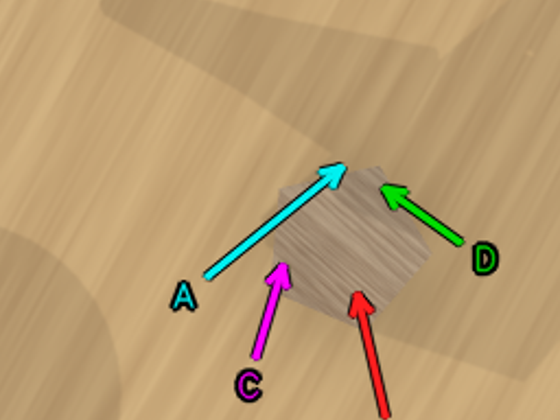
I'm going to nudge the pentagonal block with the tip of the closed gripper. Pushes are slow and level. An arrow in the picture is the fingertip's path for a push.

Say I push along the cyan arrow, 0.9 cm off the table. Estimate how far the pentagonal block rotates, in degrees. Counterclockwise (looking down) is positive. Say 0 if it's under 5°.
-34
